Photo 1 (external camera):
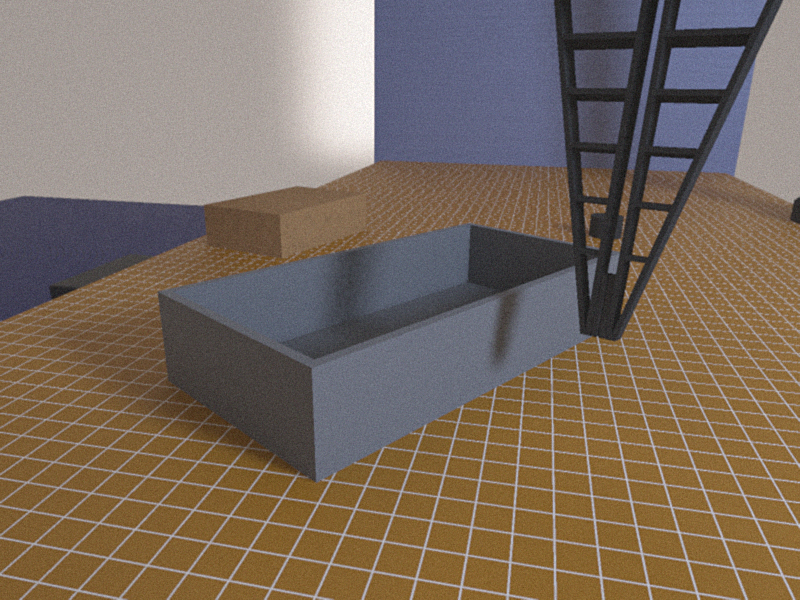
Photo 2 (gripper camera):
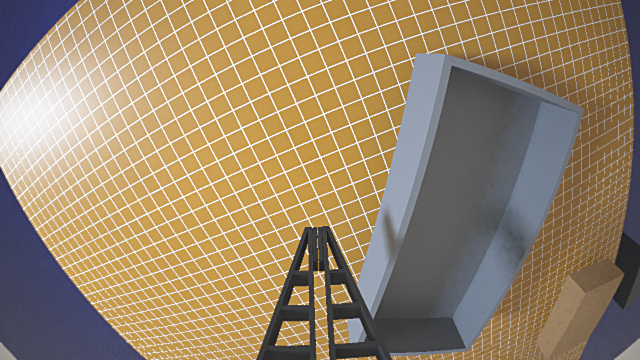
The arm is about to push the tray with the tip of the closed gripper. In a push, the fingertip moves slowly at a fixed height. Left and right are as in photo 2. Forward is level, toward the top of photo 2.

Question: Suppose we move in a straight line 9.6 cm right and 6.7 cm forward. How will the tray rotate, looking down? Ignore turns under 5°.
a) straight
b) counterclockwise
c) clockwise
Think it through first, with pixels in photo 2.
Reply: The push goes from [317, 232] to [512, 103].
In photo 2, it goes mostly right.
The center of mass is at [453, 229]. Projected to the push's height, it's at [466, 247].
The push's line passes above the center of mass.
Pushing right, above the center of mass, turns it clockwise.
Answer: c

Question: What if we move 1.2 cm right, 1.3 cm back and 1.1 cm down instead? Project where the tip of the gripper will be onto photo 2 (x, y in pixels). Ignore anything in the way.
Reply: [339, 241]

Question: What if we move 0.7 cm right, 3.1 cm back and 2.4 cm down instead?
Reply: [328, 252]
